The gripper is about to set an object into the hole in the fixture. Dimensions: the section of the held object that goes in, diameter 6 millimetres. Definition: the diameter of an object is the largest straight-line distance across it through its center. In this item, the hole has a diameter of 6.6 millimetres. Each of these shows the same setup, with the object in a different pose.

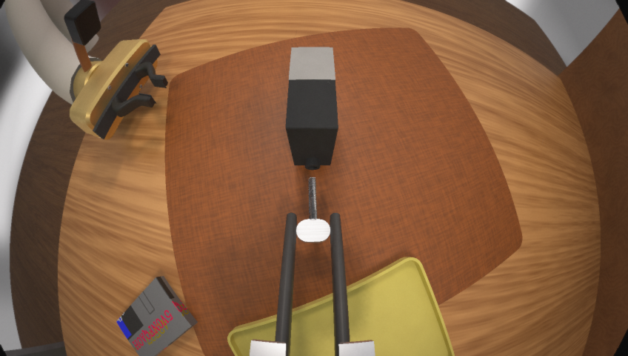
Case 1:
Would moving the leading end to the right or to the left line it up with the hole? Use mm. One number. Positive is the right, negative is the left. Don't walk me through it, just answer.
0
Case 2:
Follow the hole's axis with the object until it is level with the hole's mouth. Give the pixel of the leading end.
x=312, y=166

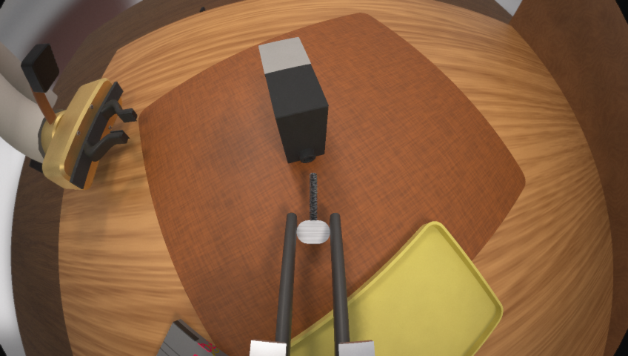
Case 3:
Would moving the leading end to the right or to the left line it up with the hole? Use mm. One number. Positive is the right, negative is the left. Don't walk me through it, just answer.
-1
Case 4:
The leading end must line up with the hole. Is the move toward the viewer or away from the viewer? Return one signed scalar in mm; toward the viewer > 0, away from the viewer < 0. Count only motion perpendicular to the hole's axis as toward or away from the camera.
-1
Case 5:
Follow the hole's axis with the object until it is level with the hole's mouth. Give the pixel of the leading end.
x=308, y=158

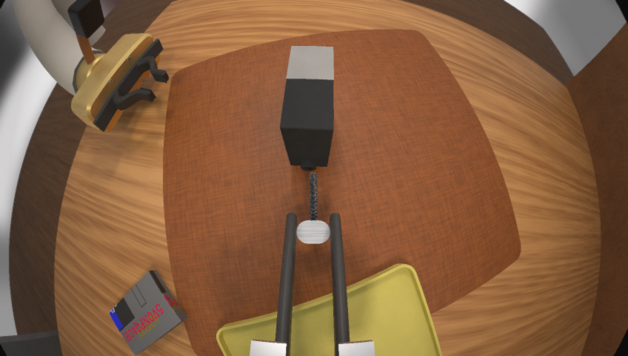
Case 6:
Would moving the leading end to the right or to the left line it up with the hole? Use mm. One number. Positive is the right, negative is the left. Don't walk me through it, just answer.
-4
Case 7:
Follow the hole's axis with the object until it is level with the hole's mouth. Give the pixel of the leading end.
x=313, y=164

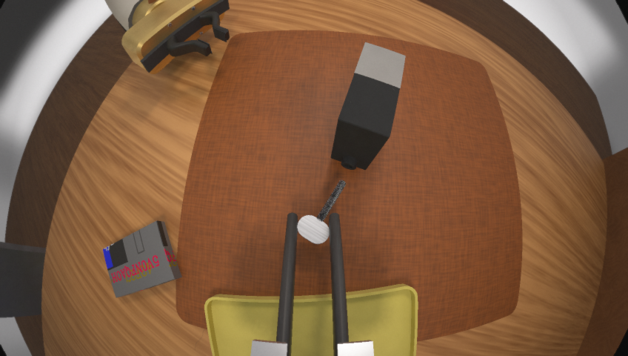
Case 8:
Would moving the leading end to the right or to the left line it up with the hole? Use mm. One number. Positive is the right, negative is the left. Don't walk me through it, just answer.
0
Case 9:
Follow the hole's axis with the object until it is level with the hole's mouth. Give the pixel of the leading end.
x=348, y=166

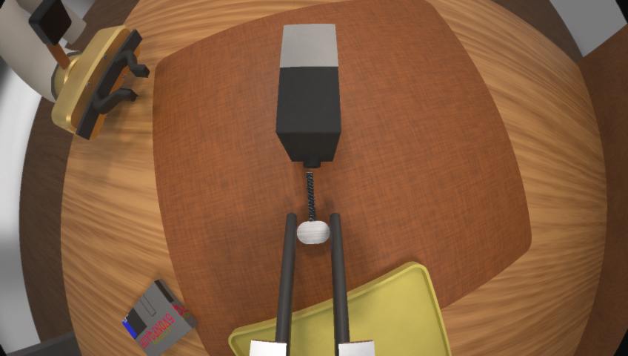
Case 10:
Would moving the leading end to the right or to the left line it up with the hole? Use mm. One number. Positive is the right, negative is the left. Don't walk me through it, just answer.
2
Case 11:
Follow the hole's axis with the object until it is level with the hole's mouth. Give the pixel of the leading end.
x=309, y=167

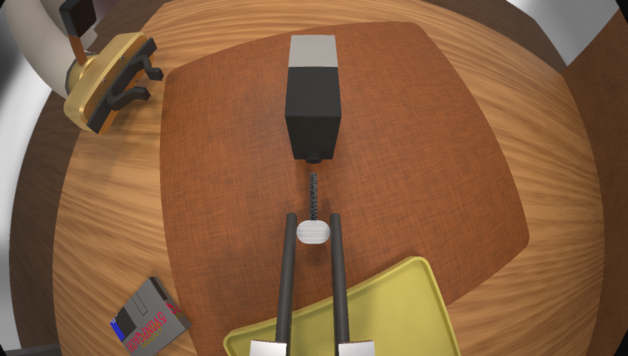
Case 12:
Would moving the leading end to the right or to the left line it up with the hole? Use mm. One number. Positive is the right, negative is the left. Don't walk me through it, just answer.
0
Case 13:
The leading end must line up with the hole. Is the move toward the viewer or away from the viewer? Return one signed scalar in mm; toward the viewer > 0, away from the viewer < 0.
0
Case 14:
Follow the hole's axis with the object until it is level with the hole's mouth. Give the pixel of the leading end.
x=313, y=161

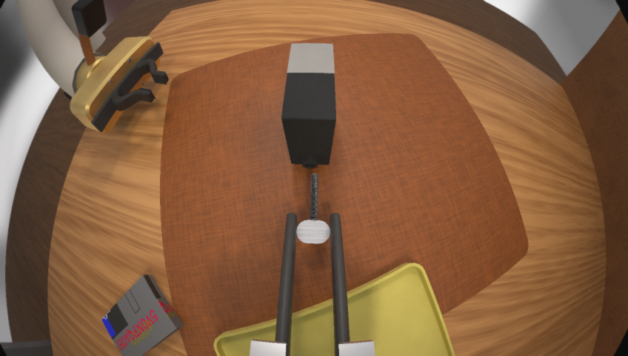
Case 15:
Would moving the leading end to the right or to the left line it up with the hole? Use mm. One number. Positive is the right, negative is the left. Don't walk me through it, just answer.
-4
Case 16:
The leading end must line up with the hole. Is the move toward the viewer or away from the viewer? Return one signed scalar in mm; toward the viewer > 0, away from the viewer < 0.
-2
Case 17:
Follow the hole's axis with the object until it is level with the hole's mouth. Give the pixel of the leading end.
x=315, y=165

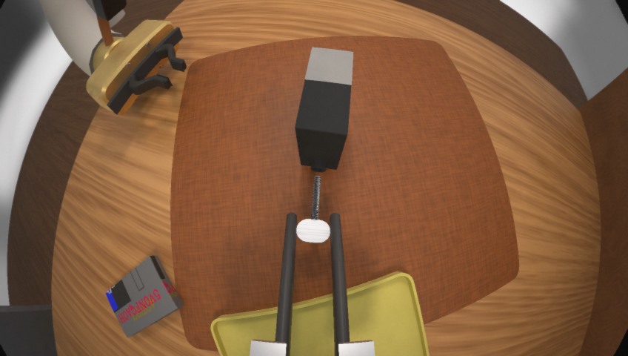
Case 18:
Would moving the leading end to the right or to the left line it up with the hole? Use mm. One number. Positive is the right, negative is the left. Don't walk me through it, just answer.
-1
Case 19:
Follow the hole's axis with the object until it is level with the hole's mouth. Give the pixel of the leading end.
x=319, y=168
